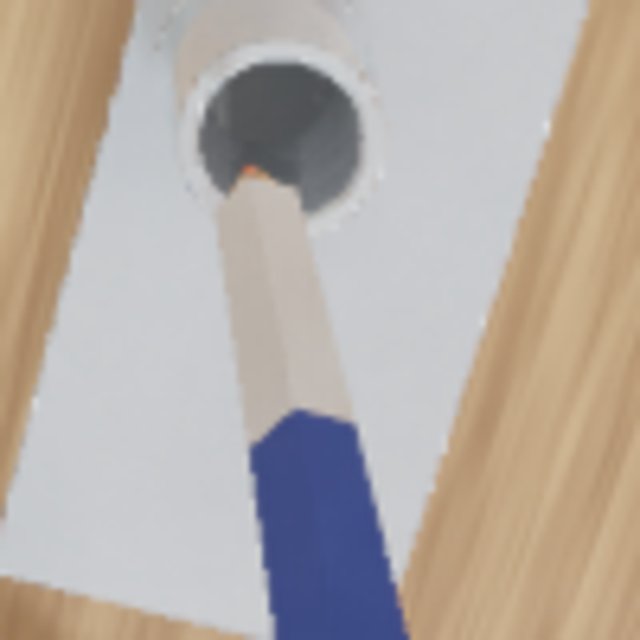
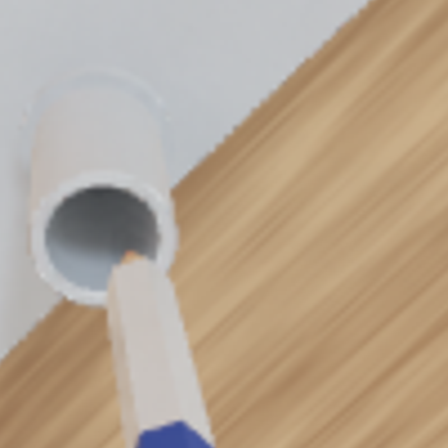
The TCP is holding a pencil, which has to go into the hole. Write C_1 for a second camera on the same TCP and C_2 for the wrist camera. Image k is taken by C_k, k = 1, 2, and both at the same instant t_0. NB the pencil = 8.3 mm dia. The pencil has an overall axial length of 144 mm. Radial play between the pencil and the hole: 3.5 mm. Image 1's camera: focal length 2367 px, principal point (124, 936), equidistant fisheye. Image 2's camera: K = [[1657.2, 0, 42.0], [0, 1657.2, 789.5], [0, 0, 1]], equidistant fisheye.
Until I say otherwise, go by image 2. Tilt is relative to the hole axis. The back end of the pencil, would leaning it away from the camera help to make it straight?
Yes
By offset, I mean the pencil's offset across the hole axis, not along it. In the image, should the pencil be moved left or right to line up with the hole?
Left
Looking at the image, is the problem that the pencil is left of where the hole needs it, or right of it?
It's right of it.
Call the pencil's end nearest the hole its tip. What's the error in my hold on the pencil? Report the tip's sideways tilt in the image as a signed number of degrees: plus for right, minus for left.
-2°
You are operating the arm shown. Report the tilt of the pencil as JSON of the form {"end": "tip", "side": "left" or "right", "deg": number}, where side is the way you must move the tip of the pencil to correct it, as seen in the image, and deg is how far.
{"end": "tip", "side": "right", "deg": 2}
